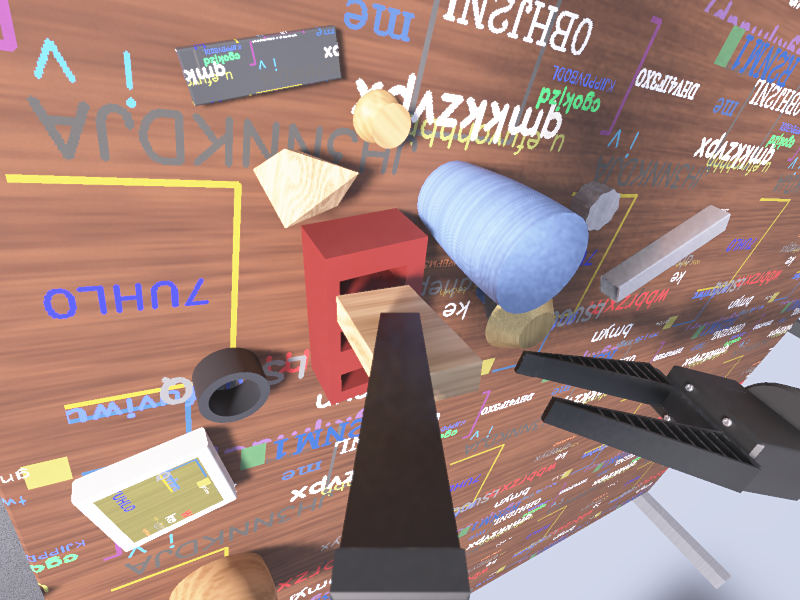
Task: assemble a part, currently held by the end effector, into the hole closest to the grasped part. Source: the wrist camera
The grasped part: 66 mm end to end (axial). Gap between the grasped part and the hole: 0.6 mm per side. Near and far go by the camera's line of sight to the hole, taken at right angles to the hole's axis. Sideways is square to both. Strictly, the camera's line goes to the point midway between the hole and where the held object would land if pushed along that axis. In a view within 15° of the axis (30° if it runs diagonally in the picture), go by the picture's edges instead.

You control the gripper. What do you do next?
Swing the part's back end 13° away from the viewer, pivoting on its leading end. Turn it 3° anticlockwise, as seen from its back end. Move the part 5 mm to the right and 3 mm away from the viewer. Then push it straight in.
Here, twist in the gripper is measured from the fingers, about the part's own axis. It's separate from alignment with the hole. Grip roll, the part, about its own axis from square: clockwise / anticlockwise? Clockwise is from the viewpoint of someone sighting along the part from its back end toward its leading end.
clockwise
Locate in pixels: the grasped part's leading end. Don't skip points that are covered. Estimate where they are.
(373, 302)
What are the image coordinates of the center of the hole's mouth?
(374, 284)
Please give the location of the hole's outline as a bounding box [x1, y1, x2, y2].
[339, 264, 407, 305]
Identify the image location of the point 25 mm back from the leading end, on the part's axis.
(393, 328)
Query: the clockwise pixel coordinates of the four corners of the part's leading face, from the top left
(337, 296), (406, 285), (406, 307), (338, 319)
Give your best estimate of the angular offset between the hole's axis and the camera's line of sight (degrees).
44
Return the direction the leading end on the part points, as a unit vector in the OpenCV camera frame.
[-0.38, -0.43, 0.82]
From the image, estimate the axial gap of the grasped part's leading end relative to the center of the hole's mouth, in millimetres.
12
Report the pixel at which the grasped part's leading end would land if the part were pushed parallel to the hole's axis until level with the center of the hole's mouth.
(362, 287)
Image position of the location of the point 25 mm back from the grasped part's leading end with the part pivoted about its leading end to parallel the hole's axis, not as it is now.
(399, 336)
